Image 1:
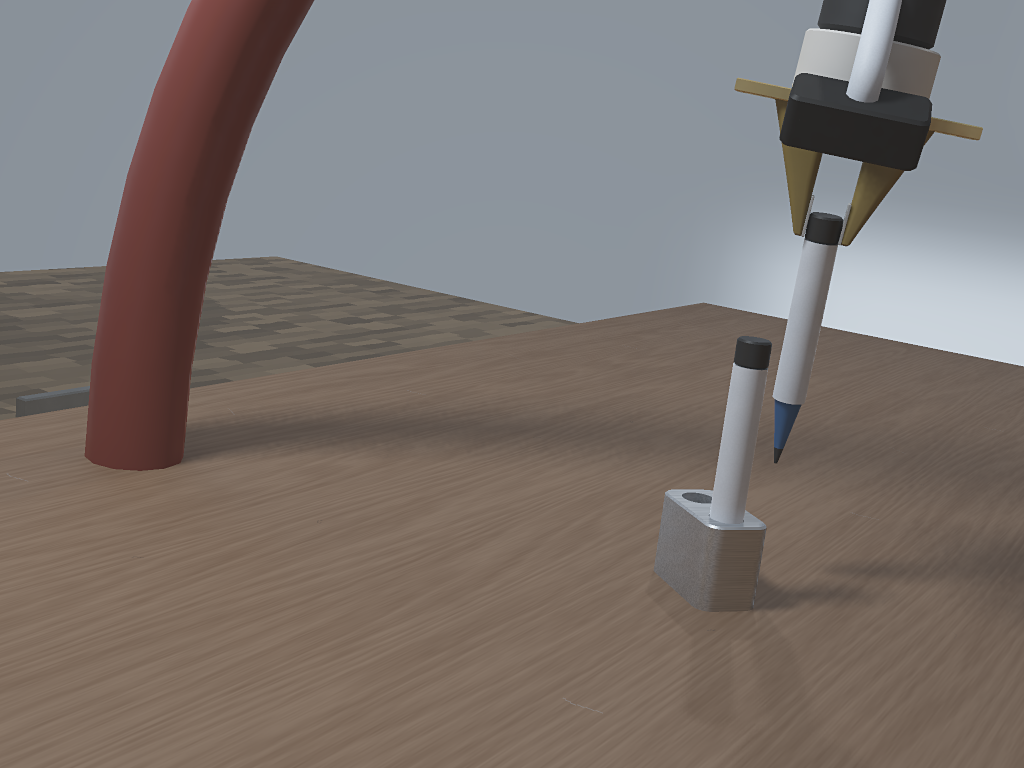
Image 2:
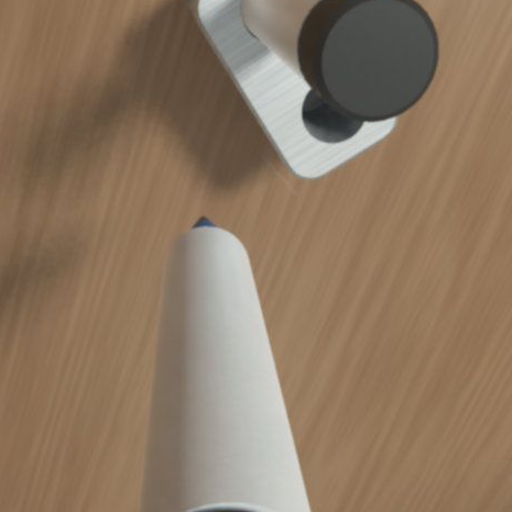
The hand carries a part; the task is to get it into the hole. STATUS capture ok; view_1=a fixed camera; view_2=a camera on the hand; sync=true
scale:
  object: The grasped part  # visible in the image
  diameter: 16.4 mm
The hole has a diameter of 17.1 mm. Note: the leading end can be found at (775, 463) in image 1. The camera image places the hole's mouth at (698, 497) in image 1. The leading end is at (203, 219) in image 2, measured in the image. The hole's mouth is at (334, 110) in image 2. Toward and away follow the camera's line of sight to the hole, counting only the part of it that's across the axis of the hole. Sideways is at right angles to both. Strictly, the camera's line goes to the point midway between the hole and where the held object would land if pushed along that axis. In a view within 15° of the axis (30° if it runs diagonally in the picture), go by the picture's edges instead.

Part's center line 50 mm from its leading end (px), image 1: (794, 370)
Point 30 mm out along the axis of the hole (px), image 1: (707, 441)
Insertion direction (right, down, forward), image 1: [-0.11, 0.97, 0.22]
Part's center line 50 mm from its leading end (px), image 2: (208, 296)
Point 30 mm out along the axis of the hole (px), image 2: (365, 139)
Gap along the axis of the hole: 19.3 mm
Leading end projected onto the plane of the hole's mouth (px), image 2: (199, 193)
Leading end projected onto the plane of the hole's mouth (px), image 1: (769, 498)
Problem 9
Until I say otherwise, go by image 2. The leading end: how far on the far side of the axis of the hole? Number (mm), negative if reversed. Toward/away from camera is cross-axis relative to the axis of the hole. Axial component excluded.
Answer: 3.0
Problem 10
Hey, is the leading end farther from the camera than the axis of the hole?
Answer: Yes
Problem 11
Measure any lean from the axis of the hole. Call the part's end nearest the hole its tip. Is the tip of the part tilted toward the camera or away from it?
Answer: away
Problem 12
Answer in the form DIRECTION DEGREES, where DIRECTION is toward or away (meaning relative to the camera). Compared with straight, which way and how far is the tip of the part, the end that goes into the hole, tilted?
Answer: away 5
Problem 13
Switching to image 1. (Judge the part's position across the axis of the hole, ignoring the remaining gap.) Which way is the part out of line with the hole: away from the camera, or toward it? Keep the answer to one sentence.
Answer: It is out of line away from the camera.
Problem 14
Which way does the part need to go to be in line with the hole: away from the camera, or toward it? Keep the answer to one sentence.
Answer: It needs to go toward the camera.
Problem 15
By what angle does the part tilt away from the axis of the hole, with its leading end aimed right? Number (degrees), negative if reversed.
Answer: -2
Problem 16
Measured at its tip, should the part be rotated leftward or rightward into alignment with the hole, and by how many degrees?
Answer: Rightward, 2°
